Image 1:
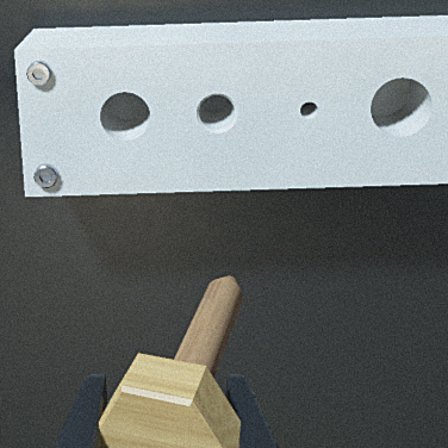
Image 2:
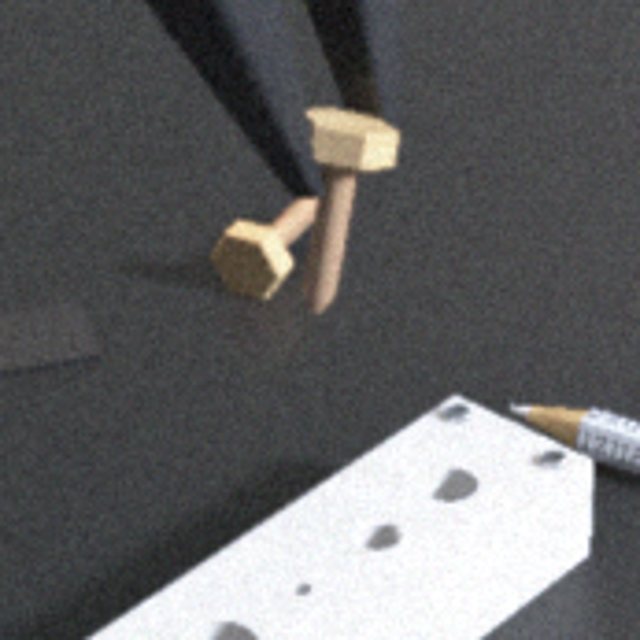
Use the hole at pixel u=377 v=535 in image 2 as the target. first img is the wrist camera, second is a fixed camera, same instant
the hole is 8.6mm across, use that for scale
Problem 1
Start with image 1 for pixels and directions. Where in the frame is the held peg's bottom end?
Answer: (230, 282)
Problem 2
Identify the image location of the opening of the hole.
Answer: (217, 113)
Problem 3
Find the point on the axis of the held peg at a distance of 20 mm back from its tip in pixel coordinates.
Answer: (197, 360)
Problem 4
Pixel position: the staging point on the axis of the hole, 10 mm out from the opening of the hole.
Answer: (220, 127)
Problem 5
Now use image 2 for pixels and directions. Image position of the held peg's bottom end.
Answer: (315, 310)
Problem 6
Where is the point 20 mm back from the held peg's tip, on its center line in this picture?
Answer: (333, 208)
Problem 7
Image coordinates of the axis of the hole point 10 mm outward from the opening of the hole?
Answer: (376, 494)
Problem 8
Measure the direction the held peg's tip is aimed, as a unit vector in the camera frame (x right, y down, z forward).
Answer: [-0.21, 0.94, 0.29]
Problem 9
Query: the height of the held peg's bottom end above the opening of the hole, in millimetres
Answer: 44.8
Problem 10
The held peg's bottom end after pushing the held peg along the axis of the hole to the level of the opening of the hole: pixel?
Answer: (321, 500)
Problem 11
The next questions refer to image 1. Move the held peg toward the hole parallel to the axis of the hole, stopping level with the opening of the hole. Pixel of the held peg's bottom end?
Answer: (213, 176)
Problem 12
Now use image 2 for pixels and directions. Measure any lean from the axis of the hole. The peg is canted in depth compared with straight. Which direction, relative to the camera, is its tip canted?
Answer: Toward the camera
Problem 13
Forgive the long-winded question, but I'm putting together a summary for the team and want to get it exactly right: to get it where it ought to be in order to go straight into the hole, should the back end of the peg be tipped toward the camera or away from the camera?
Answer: Toward
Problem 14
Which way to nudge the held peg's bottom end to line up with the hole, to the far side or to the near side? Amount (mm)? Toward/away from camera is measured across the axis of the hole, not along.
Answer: 11.8 mm to the near side
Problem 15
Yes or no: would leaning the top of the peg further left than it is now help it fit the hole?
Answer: yes
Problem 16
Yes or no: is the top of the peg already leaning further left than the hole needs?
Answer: no
